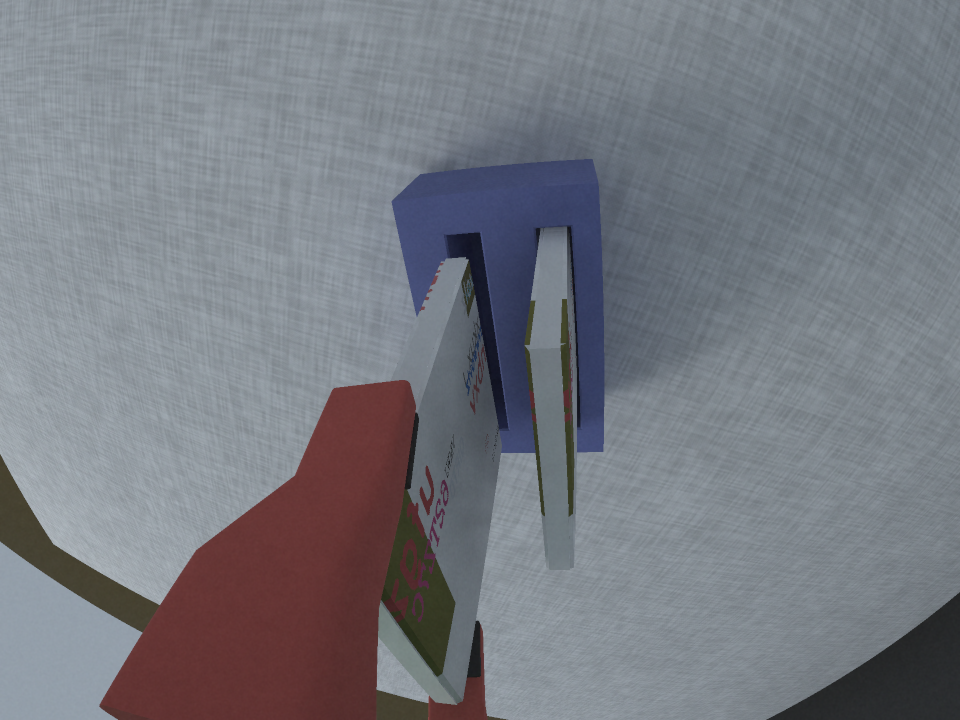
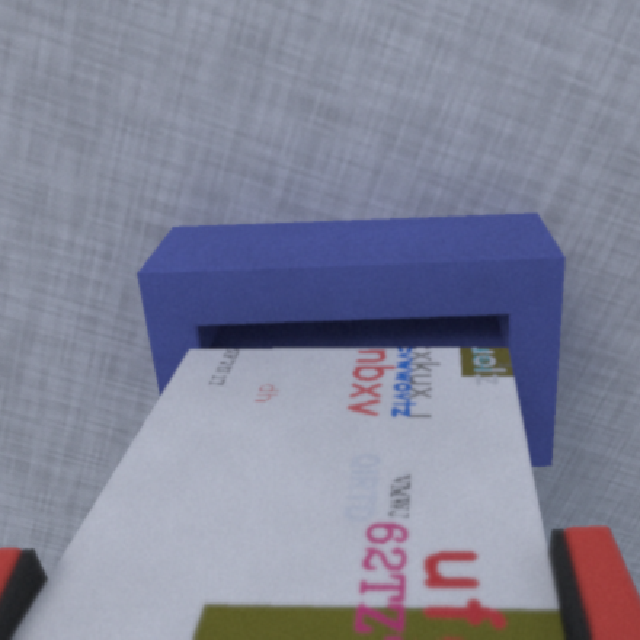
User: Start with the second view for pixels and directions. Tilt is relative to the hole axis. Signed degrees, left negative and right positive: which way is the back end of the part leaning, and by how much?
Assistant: -4°

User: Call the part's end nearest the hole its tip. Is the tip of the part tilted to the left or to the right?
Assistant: The tip is tilted to the right.

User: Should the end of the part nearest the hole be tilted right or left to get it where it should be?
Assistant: left

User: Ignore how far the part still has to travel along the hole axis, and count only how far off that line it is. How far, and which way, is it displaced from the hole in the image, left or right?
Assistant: 1.1 mm left

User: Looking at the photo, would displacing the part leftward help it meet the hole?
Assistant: No
